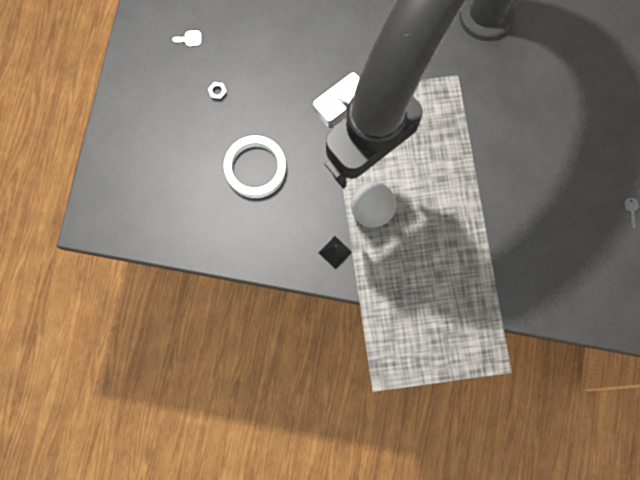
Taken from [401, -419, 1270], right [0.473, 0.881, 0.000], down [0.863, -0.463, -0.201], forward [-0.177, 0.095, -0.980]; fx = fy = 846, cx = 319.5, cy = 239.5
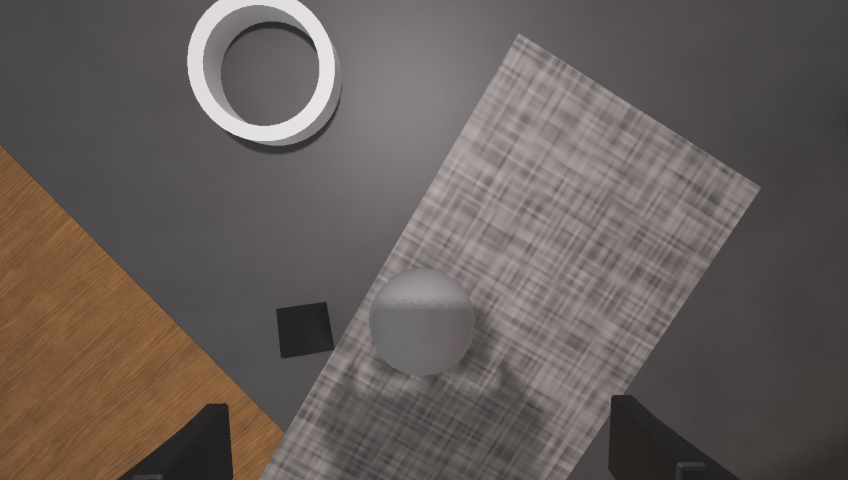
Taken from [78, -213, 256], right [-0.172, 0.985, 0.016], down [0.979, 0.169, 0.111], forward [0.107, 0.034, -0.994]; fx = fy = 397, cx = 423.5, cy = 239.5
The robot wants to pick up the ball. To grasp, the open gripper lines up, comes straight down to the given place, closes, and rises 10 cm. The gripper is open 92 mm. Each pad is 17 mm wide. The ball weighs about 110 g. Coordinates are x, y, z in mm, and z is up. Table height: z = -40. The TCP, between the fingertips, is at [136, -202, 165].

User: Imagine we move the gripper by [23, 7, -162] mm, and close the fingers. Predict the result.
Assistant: It's held firmly, and lifts cleanly.
